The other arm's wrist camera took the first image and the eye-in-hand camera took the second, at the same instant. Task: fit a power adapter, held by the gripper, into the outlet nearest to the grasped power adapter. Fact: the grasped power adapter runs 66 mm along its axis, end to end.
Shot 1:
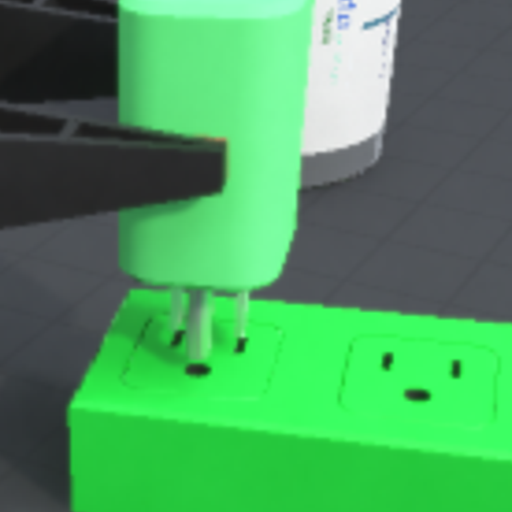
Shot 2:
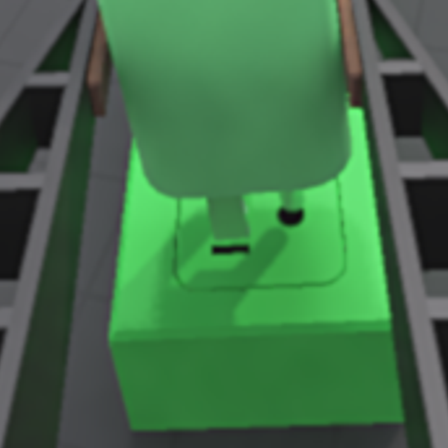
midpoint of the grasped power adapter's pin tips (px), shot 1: [203, 341]
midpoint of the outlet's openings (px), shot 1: [203, 355]
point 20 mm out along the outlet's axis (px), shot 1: [207, 260]
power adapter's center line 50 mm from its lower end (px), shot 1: [216, 76]
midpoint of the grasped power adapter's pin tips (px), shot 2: [260, 203]
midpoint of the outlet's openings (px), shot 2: [258, 216]
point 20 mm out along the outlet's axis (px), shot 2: [246, 137]
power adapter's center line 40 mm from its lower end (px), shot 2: [229, 34]
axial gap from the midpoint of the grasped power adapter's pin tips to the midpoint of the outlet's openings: 0.3 cm
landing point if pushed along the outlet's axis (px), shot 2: [262, 216]
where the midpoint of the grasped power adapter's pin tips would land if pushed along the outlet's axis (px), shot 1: [202, 357]

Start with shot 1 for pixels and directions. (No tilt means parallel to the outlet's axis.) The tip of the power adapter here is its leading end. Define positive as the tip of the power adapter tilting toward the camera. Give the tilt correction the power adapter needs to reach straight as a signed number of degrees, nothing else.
-2

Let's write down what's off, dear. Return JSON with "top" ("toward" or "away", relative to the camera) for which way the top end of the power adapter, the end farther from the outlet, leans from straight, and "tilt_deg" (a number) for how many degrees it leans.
{"top": "away", "tilt_deg": 2}
